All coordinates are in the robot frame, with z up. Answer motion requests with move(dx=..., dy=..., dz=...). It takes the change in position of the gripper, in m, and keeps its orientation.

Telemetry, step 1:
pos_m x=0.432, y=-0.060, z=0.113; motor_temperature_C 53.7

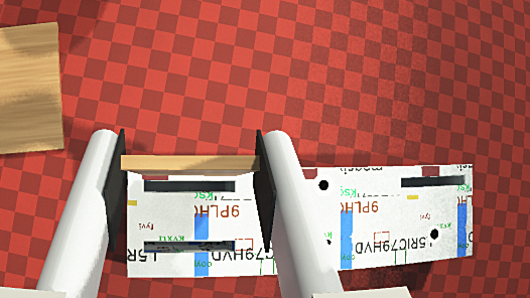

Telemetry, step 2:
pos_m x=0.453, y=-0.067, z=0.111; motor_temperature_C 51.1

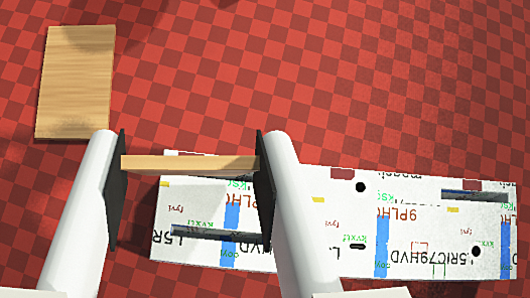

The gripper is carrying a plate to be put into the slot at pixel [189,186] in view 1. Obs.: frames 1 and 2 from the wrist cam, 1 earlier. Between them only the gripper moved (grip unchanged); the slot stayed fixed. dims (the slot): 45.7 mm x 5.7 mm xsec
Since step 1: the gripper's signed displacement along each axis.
x=0.021, y=-0.007, z=-0.002
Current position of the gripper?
x=0.453, y=-0.067, z=0.111
